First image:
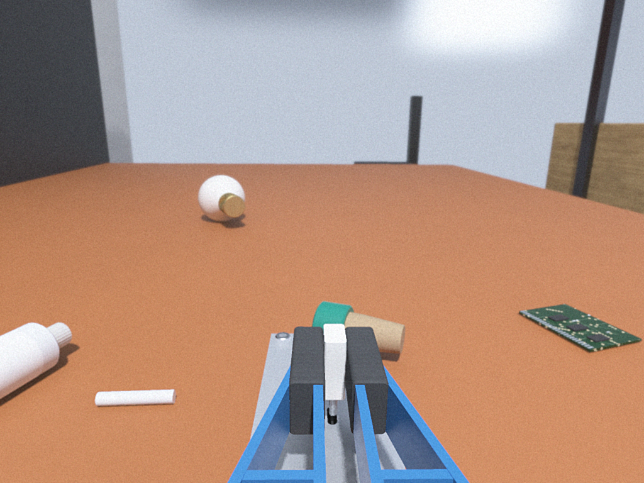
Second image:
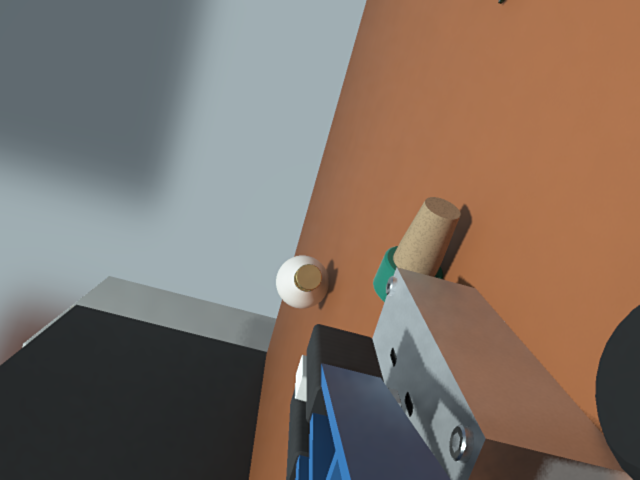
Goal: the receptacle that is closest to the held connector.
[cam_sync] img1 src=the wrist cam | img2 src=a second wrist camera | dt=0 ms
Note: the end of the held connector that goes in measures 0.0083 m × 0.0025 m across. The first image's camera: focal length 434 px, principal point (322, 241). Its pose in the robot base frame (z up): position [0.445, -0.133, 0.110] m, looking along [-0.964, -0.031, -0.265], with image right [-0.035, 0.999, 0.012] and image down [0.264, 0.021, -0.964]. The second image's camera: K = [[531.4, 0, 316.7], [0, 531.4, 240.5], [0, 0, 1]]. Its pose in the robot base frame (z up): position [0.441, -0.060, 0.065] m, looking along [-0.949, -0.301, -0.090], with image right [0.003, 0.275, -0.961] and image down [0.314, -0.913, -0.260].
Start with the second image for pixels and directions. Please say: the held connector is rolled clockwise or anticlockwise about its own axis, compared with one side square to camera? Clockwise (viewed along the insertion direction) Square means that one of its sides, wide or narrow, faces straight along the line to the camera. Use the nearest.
clockwise

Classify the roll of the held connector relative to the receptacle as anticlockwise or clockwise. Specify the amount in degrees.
0°

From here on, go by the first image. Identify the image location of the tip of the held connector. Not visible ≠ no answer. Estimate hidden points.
(332, 407)

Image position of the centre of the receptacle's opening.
(331, 415)

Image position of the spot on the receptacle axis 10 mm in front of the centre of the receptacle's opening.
(332, 388)

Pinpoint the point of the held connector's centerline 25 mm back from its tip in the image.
(334, 337)

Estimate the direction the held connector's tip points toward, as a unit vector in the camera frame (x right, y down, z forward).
[-0.01, 0.96, 0.27]

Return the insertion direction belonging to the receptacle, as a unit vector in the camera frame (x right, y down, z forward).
[-0.01, 0.96, 0.26]

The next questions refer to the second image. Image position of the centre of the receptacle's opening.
(408, 404)

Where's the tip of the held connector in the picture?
(398, 400)

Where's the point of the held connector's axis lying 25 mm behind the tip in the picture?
(305, 377)

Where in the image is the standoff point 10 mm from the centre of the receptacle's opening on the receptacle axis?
(371, 394)

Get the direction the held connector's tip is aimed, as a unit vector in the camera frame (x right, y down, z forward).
[0.96, 0.26, 0.09]

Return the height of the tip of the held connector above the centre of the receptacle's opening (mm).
2.9 mm

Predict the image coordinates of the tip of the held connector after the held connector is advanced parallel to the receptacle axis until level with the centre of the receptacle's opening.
(409, 403)

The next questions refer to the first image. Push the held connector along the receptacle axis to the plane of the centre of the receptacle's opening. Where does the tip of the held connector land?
(332, 415)
